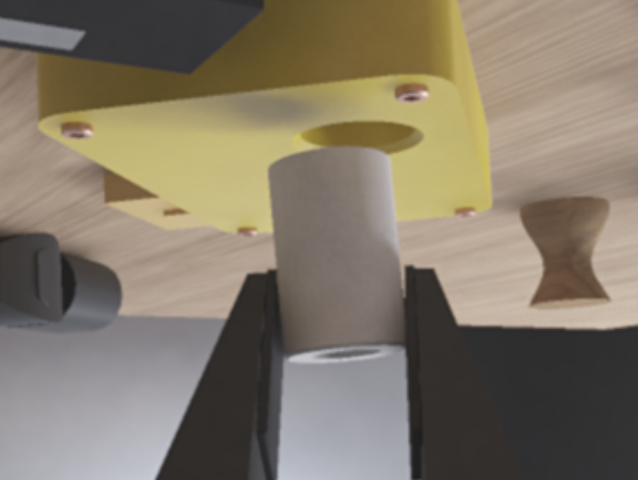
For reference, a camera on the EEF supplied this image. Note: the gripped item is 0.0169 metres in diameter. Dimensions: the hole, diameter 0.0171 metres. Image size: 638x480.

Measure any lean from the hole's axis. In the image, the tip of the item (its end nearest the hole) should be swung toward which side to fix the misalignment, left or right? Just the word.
right

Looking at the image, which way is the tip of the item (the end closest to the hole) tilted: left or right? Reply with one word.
left

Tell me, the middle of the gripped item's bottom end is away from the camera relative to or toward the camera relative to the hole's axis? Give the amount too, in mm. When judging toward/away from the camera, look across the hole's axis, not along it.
Toward, 10 mm

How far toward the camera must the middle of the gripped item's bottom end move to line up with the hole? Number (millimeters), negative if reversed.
-10

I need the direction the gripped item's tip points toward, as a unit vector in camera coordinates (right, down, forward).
[-0.10, -0.99, 0.08]

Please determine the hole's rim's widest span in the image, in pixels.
115 px

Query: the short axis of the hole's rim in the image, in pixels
32 px

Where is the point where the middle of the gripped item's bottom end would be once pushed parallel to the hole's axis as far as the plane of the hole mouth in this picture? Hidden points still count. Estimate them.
x=326, y=121

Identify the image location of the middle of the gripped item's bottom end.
x=328, y=166

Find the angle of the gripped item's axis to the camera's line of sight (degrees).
73 degrees

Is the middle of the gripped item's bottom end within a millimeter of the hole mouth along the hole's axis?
No

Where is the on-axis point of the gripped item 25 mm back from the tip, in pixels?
x=346, y=346

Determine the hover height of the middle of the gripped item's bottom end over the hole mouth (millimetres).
6 mm

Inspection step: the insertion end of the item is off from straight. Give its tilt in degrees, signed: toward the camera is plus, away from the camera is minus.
-2°

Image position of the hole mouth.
x=357, y=140

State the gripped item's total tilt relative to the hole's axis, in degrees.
4 degrees
